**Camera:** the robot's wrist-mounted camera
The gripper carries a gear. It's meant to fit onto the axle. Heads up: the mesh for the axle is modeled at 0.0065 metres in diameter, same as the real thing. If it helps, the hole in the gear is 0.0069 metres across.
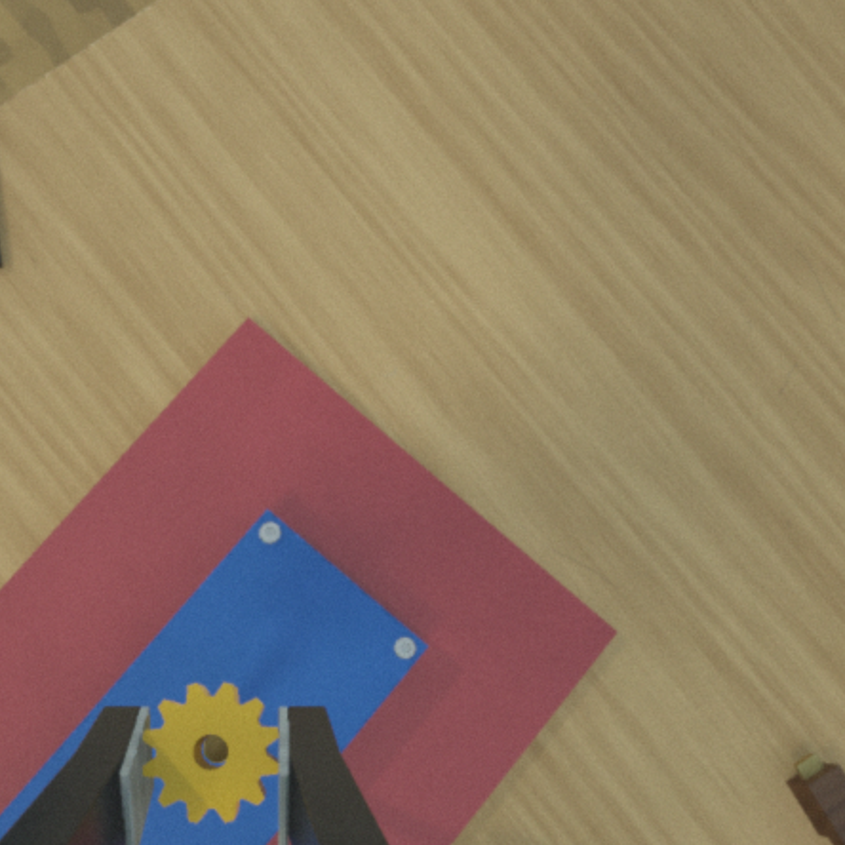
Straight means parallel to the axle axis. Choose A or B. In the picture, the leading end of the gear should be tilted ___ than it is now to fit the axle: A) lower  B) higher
B
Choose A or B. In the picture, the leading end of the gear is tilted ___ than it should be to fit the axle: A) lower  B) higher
A
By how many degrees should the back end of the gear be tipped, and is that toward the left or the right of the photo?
4.5°, toward the right.
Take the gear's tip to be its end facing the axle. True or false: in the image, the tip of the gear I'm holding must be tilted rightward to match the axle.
False
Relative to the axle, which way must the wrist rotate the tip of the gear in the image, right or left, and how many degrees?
Left, 4.5 degrees
